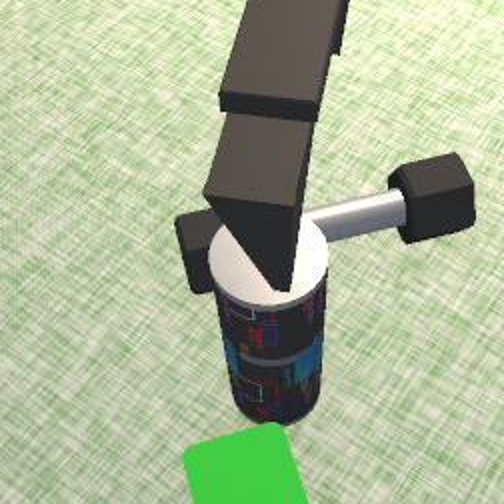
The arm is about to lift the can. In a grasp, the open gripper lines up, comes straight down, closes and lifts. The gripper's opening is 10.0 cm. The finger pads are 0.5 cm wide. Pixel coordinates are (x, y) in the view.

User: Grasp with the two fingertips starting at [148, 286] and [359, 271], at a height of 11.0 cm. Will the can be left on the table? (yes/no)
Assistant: no
